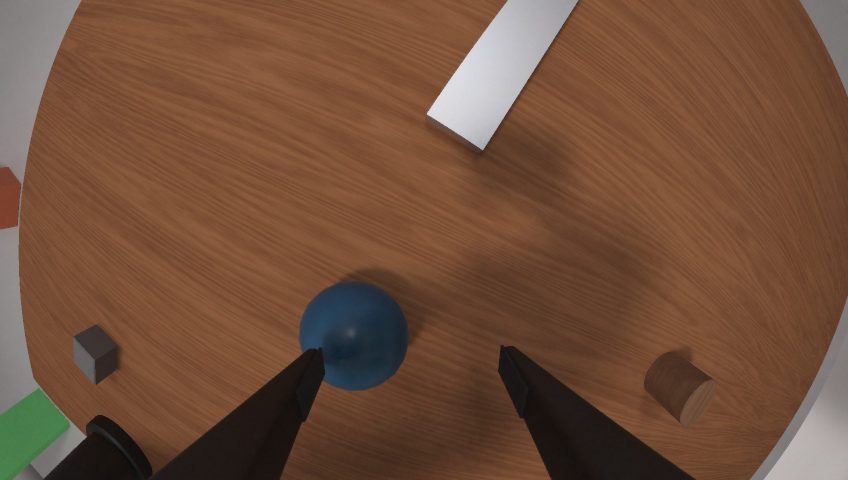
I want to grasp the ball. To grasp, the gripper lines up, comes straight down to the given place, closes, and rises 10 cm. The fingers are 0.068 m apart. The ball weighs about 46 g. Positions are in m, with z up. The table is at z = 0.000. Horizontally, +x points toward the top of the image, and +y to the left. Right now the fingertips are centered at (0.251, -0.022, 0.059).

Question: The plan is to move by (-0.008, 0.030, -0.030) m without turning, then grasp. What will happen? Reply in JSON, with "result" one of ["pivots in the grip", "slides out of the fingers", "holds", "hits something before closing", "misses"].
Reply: {"result": "holds"}

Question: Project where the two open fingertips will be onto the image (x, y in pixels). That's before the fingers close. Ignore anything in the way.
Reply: (283, 341) and (420, 344)

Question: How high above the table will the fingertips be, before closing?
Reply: 0.028 m

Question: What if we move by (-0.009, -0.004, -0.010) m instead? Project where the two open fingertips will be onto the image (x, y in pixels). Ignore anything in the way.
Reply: (339, 367) and (500, 363)

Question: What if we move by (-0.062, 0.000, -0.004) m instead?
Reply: (343, 461) and (483, 459)

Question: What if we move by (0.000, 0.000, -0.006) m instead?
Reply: (327, 353) and (495, 351)
